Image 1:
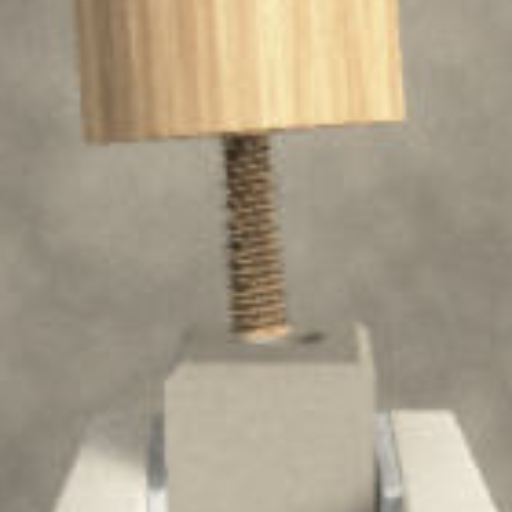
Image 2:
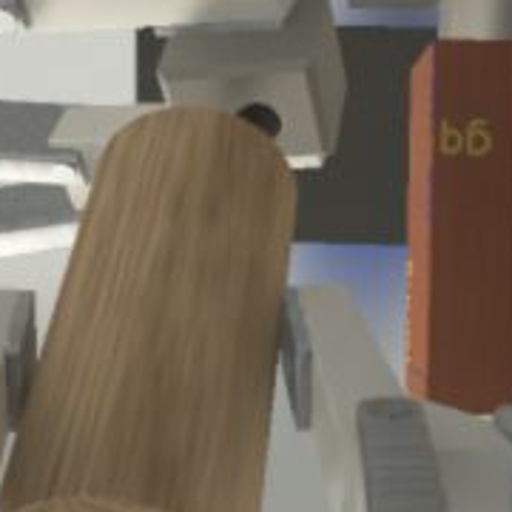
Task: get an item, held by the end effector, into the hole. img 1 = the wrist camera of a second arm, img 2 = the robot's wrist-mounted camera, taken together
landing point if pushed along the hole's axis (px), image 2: (211, 114)
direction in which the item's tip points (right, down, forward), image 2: [0.15, -0.59, 0.79]
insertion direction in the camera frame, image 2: [0.22, -0.66, 0.72]
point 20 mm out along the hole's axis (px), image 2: (237, 205)
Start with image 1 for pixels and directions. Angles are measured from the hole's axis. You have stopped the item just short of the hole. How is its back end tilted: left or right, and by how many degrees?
Left, 4°
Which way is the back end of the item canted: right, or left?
It's canted left.
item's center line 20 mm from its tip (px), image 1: (243, 124)
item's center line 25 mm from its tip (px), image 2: (190, 215)
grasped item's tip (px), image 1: (259, 333)
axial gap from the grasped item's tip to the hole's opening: 1.7 mm
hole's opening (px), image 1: (284, 336)
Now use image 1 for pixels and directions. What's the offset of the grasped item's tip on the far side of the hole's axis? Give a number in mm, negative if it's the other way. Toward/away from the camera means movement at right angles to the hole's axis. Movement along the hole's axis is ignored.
-7.3
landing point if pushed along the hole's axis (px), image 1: (259, 351)
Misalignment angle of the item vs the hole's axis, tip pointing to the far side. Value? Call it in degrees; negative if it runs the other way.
-5
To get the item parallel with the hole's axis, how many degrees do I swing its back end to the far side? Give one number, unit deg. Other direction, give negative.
-5
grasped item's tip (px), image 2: (209, 121)
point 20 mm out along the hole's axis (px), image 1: (284, 135)
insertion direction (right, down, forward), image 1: [0.00, 0.99, 0.17]
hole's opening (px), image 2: (258, 122)
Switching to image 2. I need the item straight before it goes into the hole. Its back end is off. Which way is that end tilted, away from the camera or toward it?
Toward the camera.
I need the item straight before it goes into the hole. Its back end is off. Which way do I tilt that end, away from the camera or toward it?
Away from the camera.
